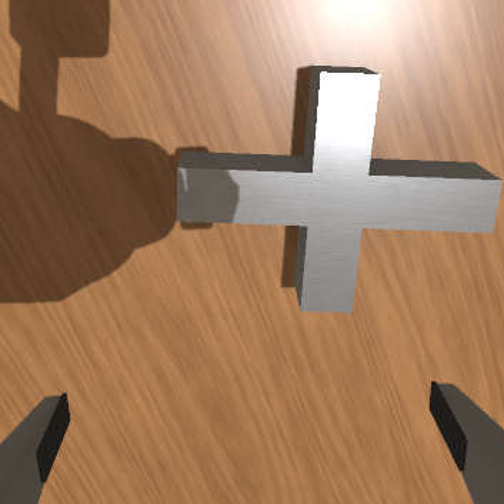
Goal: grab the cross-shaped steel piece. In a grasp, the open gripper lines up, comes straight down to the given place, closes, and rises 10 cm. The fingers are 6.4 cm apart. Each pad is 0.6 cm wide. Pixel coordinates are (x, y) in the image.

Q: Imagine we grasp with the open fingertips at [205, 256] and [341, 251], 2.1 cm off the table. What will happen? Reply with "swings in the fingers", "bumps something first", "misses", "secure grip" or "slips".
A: bumps something first
